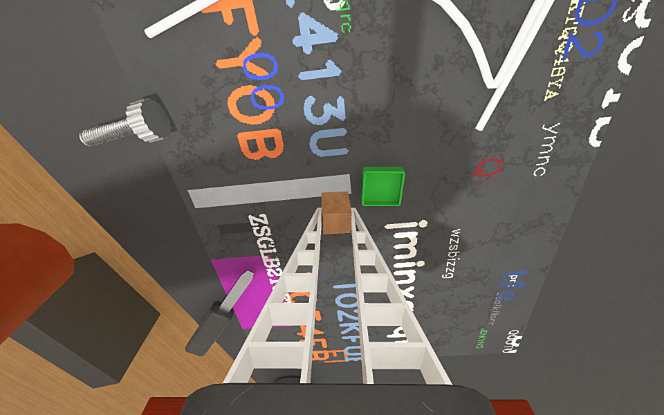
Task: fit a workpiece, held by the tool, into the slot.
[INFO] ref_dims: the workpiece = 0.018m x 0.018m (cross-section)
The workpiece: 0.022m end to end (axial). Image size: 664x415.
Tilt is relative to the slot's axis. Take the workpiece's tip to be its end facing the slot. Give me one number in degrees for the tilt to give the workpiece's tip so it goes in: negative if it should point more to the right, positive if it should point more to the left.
-3°
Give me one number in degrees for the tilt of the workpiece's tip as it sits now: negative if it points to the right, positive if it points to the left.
+3°
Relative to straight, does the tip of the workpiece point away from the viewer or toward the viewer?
toward
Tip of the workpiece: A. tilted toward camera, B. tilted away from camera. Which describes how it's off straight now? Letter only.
A
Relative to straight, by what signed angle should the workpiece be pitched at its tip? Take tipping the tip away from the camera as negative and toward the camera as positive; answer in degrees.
-10°
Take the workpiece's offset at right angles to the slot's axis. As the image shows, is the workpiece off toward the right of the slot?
No
